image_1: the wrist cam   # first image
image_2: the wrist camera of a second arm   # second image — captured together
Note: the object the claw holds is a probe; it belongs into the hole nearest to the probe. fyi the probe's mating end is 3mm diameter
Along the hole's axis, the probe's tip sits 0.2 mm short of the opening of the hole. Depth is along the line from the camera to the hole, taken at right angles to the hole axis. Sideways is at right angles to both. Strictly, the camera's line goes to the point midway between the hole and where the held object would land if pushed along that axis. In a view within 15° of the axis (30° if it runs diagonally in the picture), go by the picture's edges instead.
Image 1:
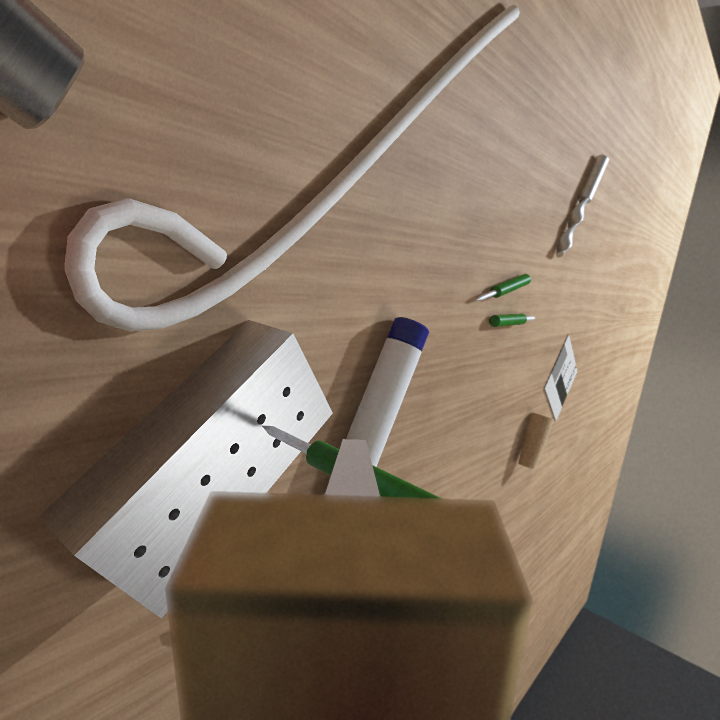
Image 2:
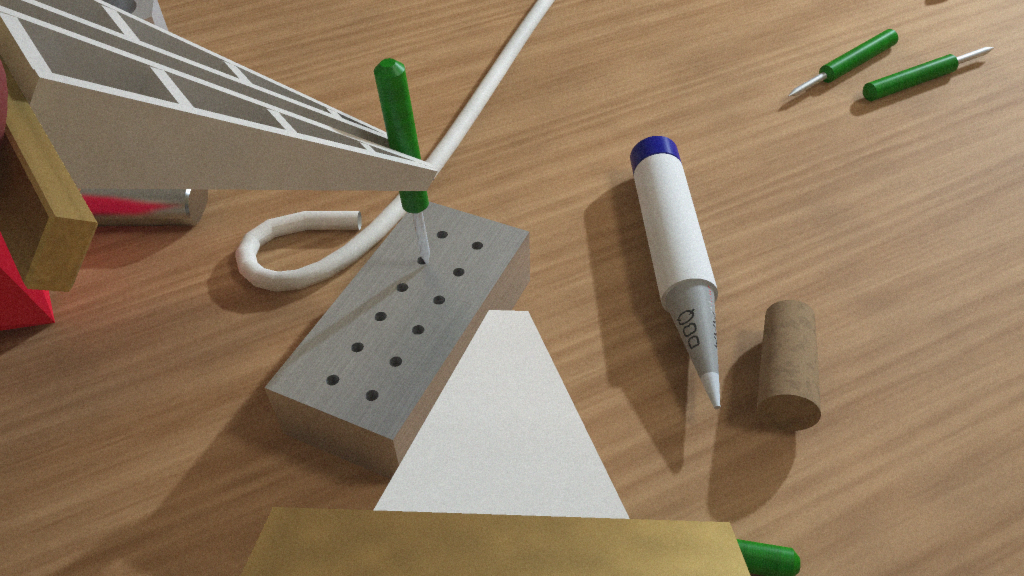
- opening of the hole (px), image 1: (261, 419)
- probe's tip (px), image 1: (262, 425)
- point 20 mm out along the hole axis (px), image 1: (306, 440)
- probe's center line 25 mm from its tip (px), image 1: (317, 453)
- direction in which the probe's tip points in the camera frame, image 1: [-0.74, -0.23, 0.63]
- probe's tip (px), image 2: (427, 264)
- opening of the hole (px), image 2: (422, 260)
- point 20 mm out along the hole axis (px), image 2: (415, 210)
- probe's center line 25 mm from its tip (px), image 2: (415, 202)
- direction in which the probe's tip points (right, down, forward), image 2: [0.06, 0.67, 0.74]
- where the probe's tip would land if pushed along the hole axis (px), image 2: (427, 264)
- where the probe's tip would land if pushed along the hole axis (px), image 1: (262, 425)
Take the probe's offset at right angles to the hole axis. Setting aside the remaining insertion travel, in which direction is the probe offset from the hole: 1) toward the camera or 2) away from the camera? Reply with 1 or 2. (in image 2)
1
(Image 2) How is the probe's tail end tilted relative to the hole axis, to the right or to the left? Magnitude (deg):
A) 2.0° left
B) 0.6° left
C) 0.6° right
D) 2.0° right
A
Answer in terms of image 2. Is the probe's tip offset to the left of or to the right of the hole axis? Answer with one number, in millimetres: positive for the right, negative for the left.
1.1
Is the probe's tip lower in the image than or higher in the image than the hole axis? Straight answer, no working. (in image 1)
lower
